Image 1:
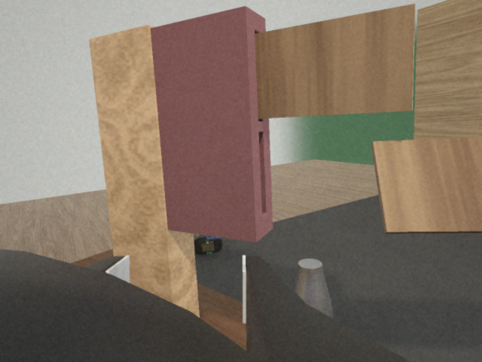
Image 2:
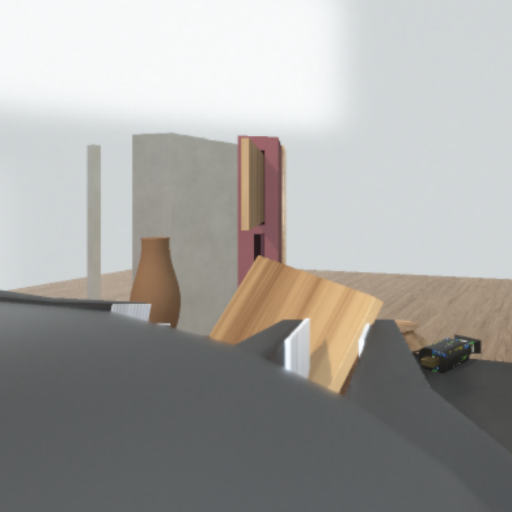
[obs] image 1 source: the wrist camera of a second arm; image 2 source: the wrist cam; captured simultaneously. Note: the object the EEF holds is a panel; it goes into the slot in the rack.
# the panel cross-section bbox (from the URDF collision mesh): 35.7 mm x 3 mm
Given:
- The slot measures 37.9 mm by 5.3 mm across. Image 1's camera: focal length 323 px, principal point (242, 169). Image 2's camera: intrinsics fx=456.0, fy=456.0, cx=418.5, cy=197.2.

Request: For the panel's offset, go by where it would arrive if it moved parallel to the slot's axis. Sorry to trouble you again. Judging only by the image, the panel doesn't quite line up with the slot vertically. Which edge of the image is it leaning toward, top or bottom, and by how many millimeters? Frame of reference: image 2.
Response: Bottom, 2.2 mm
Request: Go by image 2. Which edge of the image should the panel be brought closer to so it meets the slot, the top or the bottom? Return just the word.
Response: top
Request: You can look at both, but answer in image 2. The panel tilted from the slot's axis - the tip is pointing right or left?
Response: left
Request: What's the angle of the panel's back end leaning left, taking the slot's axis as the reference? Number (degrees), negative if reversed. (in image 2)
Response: -20
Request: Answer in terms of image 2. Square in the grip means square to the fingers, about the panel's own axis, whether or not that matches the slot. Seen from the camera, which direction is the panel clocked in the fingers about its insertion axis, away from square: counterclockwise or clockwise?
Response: clockwise
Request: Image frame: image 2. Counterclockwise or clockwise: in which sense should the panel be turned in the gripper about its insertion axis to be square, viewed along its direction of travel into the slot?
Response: Counterclockwise
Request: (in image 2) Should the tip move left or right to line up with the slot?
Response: right
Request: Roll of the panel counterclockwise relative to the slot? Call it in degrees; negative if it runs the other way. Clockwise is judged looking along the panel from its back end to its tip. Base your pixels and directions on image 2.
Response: -32
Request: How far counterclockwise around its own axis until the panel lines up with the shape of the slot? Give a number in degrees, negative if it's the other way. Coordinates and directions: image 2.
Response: 32
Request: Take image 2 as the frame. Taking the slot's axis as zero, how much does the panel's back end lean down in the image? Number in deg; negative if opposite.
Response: 0
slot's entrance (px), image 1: (263, 174)
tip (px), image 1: (378, 185)
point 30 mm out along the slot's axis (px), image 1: (329, 176)
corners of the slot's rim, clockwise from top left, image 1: (259, 132), (263, 131), (267, 212), (262, 216)
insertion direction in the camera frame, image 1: [-0.89, -0.02, 0.46]
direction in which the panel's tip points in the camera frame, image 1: [-0.99, 0.03, 0.13]
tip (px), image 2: (237, 295)
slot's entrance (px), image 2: (259, 271)
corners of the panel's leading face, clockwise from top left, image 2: (258, 254), (264, 258), (216, 338), (209, 335)
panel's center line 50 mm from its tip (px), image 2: (276, 323)
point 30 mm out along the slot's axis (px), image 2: (253, 281)
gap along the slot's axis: 48.8 mm
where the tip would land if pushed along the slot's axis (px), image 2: (250, 275)
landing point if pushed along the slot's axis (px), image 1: (259, 180)
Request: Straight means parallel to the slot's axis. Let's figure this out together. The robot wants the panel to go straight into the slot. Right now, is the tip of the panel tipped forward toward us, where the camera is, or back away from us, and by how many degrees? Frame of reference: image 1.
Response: Forward toward us, 20 degrees.
